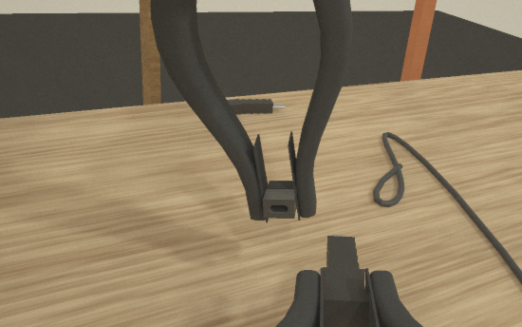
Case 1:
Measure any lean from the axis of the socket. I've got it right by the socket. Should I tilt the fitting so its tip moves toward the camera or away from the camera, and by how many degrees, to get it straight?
Tip toward the camera, 6.4°
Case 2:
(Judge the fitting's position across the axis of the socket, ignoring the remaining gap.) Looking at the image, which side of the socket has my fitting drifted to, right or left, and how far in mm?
Right, 27.6 mm
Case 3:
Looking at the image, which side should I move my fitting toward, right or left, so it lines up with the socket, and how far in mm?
Left, 27.6 mm
